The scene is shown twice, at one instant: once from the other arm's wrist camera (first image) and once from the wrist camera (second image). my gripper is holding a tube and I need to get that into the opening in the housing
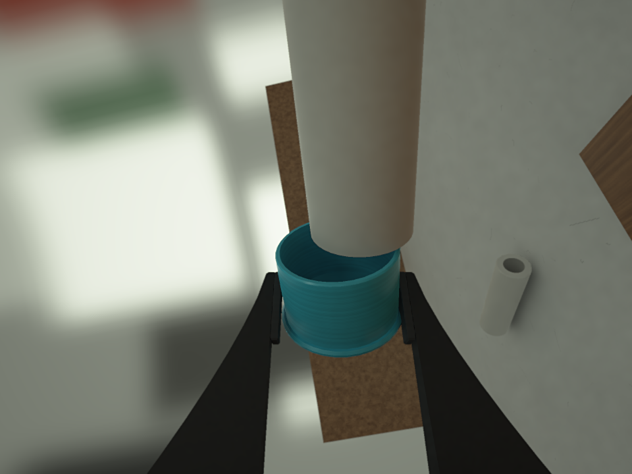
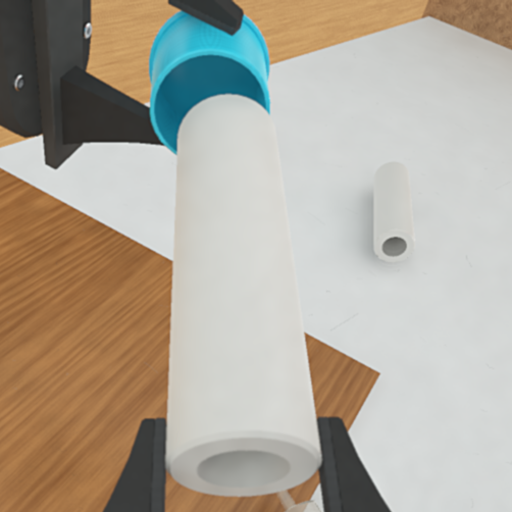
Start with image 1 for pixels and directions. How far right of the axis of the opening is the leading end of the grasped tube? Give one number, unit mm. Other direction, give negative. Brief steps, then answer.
Tip at (361, 228), opening at (336, 245)
Gap along the axis ≈ 1.1 mm
Pushed straight in, it lands at (361, 231)
Its miss has a component of 25.3 px right
Scale that way ≈ 3.36 px/mm
Offset = 25.3 / 3.36 = 7.5 mm
Answer: 7.5

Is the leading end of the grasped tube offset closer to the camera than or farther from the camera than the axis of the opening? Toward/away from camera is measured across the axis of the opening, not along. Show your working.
Image 1: tip at (361, 228), opening at (336, 245)
Image 2: tip at (226, 142), opening at (210, 113)
Let g be the gap along the axis, d the offset away from image 1's camera, and s the offset to the right in image 1
s ≈ 7.5 mm
In image 1 it looks 4.7 mm out along the axis: 0.84 g + 0.54 d - 0.02 s = 4.7
In image 2 it looks 5.0 mm across the axis (right is positive): 0.96 d - 0.27 s = 5.0
Solving: g = 1.1 mm, d = 7.3 mm
Answer: Farther
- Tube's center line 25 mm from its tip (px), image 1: (358, 147)
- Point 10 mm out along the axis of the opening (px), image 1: (334, 215)
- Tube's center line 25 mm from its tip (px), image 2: (229, 194)
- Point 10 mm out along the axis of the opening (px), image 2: (210, 132)
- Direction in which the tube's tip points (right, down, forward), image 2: [-0.01, -0.83, 0.56]
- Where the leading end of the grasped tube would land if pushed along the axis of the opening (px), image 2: (226, 140)

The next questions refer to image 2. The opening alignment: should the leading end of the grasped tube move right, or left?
Left

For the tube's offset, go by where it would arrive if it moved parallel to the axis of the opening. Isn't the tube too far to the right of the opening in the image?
Yes

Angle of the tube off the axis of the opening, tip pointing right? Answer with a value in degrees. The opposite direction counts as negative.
0
